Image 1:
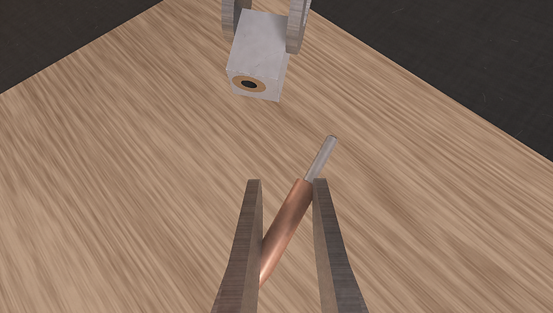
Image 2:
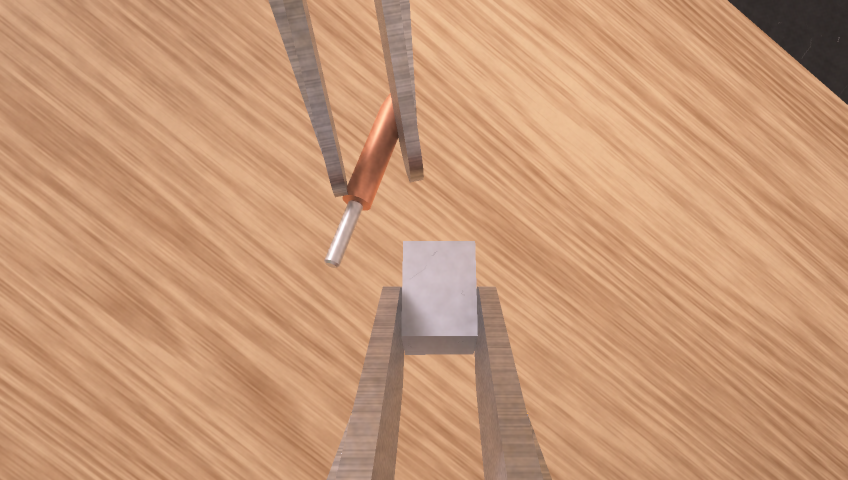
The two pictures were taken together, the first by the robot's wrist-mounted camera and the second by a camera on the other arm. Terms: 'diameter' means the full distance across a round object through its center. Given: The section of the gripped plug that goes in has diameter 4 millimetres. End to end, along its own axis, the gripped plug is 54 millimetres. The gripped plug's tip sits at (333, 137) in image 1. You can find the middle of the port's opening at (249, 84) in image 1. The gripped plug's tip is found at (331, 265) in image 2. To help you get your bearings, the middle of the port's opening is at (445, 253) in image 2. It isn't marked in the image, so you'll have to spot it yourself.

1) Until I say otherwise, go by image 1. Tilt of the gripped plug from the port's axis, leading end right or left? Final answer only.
Right

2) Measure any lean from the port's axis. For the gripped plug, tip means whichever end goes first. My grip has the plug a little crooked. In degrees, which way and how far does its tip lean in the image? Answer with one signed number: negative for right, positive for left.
-17°

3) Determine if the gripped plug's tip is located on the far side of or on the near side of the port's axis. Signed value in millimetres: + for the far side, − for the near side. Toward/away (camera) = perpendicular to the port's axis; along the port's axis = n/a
17

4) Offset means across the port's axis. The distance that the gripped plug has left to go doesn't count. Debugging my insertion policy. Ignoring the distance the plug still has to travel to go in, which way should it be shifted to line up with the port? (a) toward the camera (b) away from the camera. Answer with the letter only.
a

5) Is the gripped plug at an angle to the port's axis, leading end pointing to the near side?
Yes

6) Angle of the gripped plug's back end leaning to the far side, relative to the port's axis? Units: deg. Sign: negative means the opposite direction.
2
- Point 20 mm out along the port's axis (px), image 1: (232, 148)
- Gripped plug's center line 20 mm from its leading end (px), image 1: (304, 189)
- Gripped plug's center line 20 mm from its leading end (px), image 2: (359, 196)
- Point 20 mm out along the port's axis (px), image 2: (444, 171)
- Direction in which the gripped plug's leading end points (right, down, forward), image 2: [-0.30, 0.88, -0.38]
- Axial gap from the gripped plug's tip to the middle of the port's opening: 4 mm
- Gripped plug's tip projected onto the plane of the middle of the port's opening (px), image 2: (329, 282)
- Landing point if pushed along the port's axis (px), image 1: (335, 124)

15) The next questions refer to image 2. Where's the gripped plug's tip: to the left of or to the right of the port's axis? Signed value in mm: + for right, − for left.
-26
